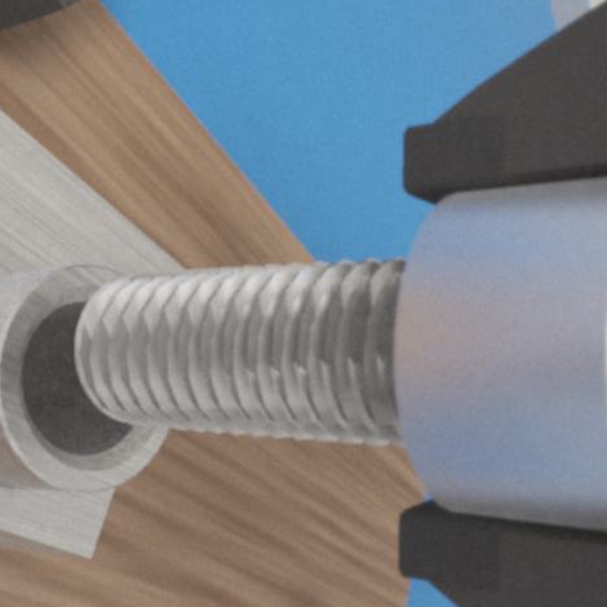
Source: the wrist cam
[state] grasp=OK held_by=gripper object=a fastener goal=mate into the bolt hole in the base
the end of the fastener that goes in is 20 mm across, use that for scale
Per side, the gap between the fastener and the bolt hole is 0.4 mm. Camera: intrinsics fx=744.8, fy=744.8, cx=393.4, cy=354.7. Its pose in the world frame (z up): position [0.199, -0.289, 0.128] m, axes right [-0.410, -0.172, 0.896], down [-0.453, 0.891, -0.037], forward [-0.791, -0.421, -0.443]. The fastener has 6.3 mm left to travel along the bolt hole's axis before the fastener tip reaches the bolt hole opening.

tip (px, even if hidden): (135,349)
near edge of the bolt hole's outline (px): (32,382)
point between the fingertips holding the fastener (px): (427,352)
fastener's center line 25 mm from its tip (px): (289,350)
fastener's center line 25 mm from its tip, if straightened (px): (296,340)
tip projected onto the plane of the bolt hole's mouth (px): (100,351)
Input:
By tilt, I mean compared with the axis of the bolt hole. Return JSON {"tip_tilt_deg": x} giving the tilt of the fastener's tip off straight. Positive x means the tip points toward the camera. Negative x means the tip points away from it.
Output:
{"tip_tilt_deg": -3.3}
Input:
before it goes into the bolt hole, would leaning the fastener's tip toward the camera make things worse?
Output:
no
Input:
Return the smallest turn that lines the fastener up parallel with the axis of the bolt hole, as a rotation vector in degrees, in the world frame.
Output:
[4, -2, 0]
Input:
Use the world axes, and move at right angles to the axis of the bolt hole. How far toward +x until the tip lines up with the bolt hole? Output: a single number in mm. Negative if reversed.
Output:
-1
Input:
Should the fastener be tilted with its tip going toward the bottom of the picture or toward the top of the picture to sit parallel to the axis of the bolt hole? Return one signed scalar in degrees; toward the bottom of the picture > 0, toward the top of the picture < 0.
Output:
2.7
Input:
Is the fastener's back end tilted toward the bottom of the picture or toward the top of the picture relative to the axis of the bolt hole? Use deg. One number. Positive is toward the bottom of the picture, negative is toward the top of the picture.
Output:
2.7
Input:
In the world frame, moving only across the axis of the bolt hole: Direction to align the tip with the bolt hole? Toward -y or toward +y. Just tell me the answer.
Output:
+y
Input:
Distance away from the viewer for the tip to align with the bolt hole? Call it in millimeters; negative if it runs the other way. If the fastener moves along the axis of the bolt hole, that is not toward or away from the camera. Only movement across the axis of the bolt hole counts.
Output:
0
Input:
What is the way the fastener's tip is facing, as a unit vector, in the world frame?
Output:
[-0.03, -0.07, -1.00]
